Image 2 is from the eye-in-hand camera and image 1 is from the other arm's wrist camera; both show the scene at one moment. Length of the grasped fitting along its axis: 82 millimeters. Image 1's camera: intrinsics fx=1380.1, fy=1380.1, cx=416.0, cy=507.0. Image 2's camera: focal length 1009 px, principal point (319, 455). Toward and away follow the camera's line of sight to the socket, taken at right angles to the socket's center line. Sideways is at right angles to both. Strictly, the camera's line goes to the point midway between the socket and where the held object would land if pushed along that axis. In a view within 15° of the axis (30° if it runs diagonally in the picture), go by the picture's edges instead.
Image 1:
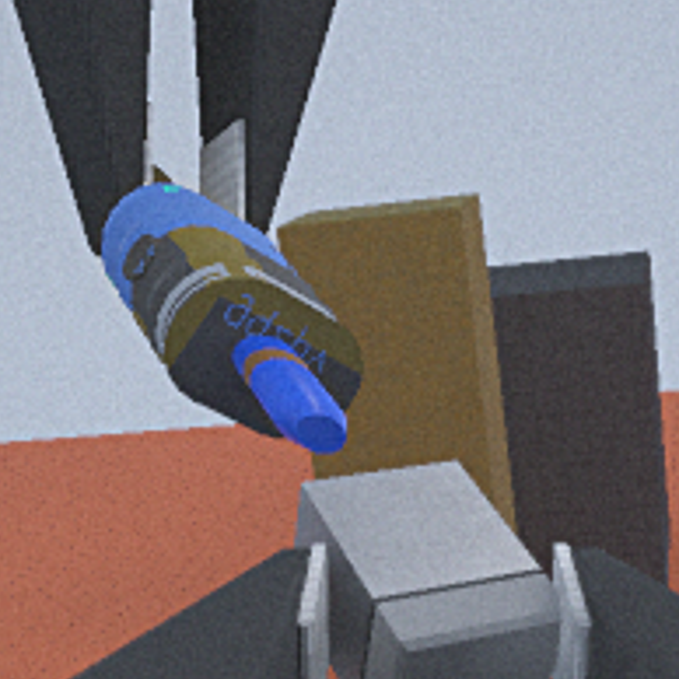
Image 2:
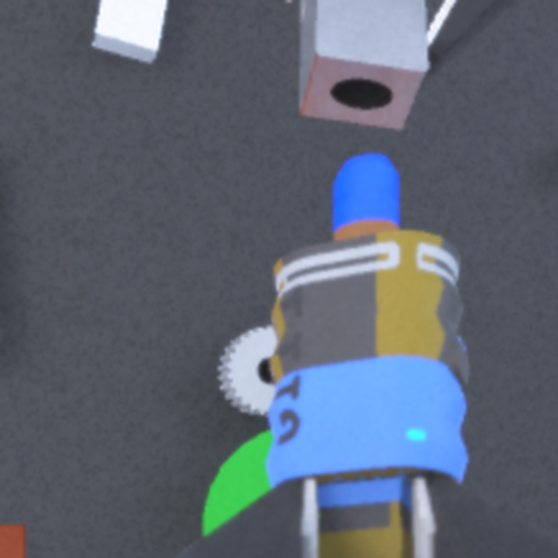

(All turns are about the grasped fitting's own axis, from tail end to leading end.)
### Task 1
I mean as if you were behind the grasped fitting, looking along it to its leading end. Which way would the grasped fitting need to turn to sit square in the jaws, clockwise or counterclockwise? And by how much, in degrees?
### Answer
20° clockwise
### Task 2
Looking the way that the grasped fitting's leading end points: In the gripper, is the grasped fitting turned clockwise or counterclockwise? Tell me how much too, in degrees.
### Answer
20° counterclockwise
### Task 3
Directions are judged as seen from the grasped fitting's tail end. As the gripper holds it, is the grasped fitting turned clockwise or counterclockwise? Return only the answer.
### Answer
Counterclockwise
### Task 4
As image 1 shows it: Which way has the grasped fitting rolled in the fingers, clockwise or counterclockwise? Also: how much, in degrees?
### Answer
20° clockwise
